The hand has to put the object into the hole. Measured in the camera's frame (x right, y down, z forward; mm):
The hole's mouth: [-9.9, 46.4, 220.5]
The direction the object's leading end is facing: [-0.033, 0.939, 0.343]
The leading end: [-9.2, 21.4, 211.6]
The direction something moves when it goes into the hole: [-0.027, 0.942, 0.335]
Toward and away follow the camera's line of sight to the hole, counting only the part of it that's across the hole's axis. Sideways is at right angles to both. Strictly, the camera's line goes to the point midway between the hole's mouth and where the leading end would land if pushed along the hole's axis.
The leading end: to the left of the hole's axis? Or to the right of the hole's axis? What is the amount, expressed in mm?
0.0 mm
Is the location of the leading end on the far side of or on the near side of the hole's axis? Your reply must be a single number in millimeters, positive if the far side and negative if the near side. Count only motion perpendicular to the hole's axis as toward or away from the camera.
0.0
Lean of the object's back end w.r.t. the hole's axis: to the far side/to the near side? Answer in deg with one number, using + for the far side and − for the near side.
0
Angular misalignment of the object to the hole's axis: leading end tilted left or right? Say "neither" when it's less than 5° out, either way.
neither
